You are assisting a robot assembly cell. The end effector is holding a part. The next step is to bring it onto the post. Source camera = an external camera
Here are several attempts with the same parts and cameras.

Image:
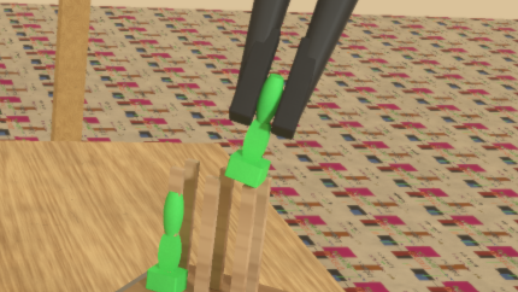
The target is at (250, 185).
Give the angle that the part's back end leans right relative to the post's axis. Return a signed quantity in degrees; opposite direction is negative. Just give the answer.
10
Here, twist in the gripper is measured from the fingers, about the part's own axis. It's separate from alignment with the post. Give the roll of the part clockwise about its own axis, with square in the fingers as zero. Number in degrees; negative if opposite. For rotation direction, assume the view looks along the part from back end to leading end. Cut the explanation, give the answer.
10
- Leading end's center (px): (244, 178)

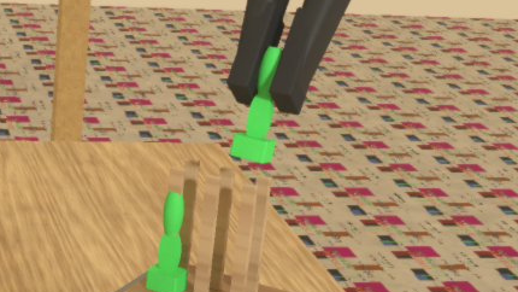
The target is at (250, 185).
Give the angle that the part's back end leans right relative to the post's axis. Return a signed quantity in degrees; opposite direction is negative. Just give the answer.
6
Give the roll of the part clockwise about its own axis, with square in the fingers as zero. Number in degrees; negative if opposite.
0
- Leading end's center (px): (250, 158)

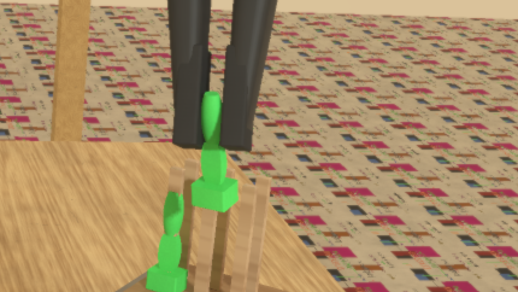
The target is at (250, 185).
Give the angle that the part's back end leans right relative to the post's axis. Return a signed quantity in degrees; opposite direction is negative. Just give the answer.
-7
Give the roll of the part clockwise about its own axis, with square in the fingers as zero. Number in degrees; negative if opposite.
18
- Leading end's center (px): (215, 203)

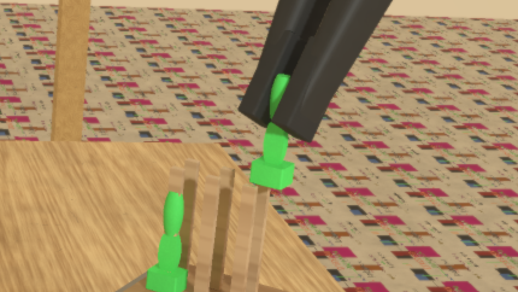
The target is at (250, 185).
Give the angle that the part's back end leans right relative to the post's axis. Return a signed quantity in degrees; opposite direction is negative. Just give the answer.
0
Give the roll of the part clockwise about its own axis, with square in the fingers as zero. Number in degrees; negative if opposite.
-15
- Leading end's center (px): (270, 183)

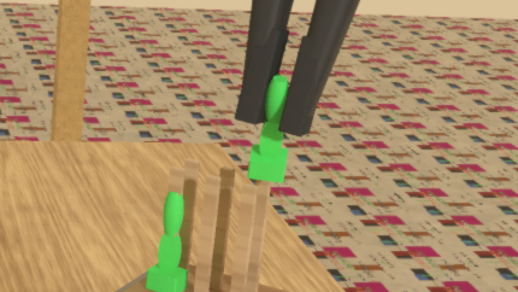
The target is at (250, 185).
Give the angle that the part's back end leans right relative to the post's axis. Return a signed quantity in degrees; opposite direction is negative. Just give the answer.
1
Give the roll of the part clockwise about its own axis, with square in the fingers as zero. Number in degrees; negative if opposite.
-12
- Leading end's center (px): (266, 172)

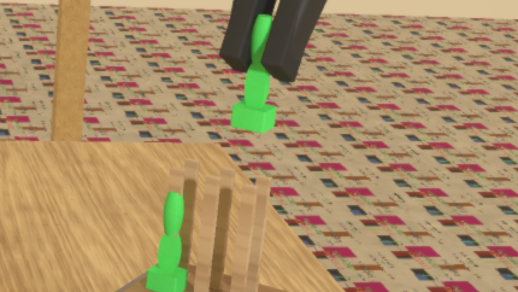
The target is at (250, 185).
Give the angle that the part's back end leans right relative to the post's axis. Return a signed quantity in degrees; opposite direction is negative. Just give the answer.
0
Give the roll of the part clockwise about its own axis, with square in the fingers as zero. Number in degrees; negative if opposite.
0
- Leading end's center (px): (252, 127)

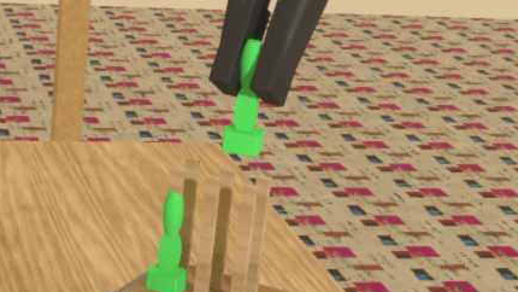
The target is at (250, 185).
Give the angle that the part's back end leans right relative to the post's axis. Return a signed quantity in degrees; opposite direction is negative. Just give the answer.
0
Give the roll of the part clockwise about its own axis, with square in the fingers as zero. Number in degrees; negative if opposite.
-12
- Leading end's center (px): (241, 150)
